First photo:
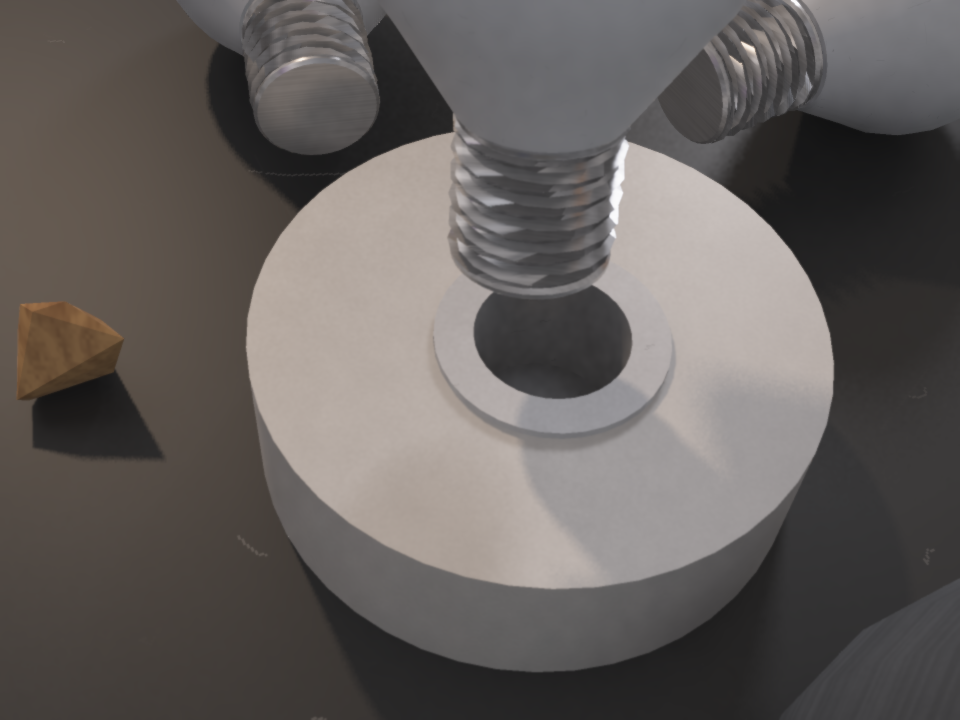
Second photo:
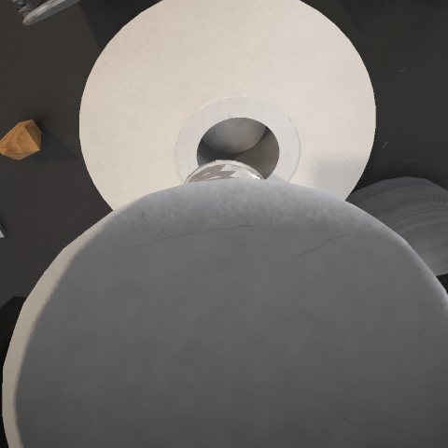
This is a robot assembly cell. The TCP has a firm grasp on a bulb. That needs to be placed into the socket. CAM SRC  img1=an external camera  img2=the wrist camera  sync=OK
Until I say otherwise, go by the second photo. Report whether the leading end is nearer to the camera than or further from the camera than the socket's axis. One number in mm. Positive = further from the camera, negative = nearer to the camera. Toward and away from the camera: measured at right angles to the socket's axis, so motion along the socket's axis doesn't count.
1.4

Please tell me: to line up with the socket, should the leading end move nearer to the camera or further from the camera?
nearer

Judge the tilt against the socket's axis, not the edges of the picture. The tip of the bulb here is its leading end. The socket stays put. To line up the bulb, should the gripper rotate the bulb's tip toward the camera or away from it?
Rotate the tip 12° toward the camera.

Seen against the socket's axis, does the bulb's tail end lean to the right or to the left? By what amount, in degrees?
0 deg
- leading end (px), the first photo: [529, 253]
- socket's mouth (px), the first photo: [552, 334]
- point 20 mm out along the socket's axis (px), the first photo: [565, 255]
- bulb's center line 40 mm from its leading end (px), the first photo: [550, 12]
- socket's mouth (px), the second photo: [238, 155]
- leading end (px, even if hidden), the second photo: [225, 202]
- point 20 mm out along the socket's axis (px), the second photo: [245, 191]
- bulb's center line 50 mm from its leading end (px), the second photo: [234, 345]
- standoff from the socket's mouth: 21.7 mm
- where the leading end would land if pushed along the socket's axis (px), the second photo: [221, 162]
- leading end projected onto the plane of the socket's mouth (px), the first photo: [519, 339]

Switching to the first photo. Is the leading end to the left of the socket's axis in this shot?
yes

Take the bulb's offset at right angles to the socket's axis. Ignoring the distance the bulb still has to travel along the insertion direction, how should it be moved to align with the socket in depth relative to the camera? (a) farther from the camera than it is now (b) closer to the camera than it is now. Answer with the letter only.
a

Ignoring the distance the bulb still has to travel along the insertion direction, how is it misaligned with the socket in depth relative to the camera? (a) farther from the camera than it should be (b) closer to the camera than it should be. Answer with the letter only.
b
